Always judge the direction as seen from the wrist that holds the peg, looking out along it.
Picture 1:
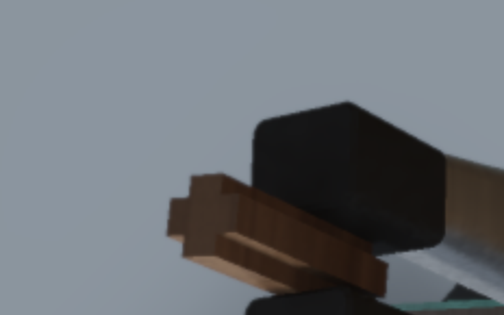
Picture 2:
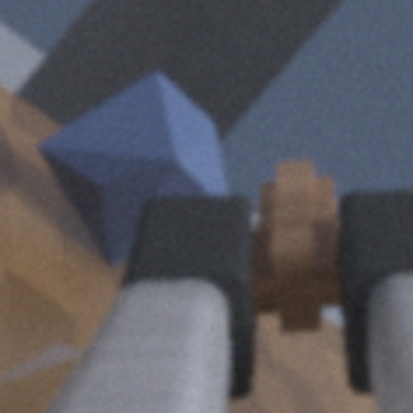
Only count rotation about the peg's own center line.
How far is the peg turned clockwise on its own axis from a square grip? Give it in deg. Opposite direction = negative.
-5

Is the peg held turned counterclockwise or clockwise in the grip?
counterclockwise
